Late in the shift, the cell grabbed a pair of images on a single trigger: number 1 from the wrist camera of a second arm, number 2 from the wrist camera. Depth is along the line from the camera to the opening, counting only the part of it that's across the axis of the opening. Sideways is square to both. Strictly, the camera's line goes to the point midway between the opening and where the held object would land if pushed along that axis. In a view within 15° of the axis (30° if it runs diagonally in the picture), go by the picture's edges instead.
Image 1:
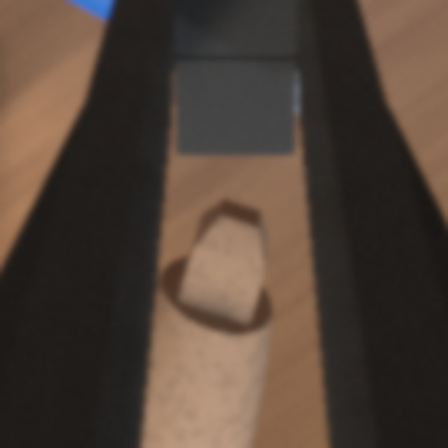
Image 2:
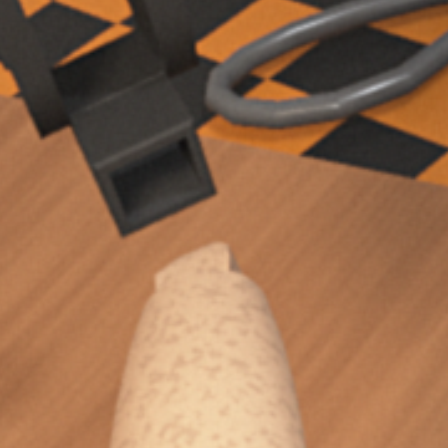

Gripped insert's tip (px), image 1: (241, 213)
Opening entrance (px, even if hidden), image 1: (235, 125)
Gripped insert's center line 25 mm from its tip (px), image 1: (182, 405)
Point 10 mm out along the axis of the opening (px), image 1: (235, 206)
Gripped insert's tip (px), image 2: (203, 261)
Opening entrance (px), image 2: (157, 182)
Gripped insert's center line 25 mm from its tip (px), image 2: (205, 416)
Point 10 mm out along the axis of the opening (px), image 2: (182, 229)
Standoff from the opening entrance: 13.0 mm
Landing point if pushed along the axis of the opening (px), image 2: (169, 198)
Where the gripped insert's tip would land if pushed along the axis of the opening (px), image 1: (241, 110)
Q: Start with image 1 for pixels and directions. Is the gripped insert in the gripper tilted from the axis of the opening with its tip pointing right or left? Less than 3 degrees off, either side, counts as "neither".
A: Right
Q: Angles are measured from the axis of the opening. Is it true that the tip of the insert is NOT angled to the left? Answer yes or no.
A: yes
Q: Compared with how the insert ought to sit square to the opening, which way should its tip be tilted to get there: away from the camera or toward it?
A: Toward it
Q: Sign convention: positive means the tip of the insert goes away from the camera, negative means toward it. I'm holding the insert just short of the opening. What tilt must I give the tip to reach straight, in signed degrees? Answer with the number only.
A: -5
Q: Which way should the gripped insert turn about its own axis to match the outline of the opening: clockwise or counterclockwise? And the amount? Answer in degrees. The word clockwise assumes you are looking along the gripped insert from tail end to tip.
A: Clockwise, 7 degrees
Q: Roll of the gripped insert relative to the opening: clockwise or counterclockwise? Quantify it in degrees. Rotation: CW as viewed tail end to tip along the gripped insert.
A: Counterclockwise, 7 degrees
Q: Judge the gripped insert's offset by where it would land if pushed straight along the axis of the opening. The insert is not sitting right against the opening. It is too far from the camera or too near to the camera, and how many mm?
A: Too far from the camera, by 2.4 mm.
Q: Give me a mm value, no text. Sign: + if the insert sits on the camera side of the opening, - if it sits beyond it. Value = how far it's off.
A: -2.4
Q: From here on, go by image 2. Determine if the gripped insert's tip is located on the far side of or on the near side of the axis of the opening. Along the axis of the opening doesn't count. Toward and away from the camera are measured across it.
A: Far side
